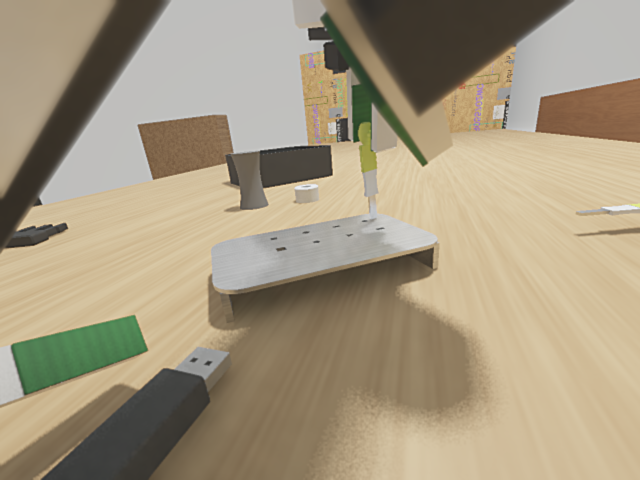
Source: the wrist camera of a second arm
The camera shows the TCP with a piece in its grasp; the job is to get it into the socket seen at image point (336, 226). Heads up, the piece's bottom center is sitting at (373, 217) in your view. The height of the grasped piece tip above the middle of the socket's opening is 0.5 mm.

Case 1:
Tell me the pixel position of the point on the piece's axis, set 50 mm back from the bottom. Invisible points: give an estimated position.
(365, 129)
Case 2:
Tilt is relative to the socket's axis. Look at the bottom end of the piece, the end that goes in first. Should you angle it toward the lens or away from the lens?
toward
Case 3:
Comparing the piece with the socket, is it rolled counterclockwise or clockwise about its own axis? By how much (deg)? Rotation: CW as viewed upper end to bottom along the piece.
Hard to tell from this view: probably between 21° clockwise and 47° counterclockwise. A closer look or another angle would help.
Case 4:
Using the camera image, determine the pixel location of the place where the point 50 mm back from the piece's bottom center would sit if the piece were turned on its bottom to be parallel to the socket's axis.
(371, 127)
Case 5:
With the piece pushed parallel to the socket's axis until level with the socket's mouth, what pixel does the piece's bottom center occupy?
(373, 218)
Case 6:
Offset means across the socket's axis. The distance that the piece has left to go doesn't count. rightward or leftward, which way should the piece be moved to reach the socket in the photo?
leftward
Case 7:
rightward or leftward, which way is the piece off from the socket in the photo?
rightward
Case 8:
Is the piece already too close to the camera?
No
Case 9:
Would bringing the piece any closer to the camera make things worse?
No
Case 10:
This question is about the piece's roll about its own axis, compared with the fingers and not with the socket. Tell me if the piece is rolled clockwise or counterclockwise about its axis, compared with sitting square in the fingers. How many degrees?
Can't tell exactly from this view: somewhere between 22° clockwise and 45° counterclockwise. A closer look or another angle would help.
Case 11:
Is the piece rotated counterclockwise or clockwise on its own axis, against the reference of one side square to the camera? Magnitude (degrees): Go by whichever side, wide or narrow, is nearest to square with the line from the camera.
Can't tell exactly from this view: somewhere between 18° counterclockwise and 85° counterclockwise. I'd look again from closer, or from another side.
